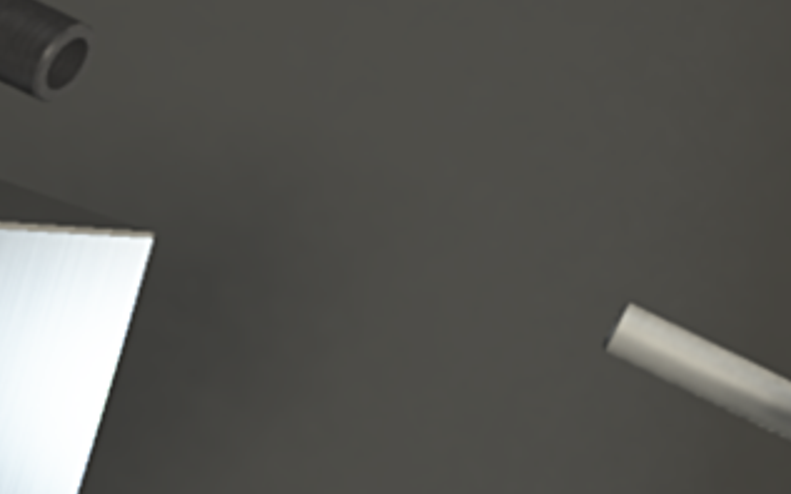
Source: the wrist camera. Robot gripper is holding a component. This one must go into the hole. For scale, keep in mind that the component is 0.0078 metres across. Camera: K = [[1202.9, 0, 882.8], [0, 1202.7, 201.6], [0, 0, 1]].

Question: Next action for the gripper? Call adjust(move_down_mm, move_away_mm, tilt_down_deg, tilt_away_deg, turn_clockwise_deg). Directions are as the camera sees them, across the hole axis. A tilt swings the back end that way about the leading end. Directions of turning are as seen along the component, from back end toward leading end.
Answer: adjust(0.0, -0.1, 0, -1, 0)
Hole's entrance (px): [67, 63]
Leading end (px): [612, 324]
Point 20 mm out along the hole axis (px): [210, 132]
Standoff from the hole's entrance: 80.5 mm
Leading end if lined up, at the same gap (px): [612, 325]
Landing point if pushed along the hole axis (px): [68, 63]
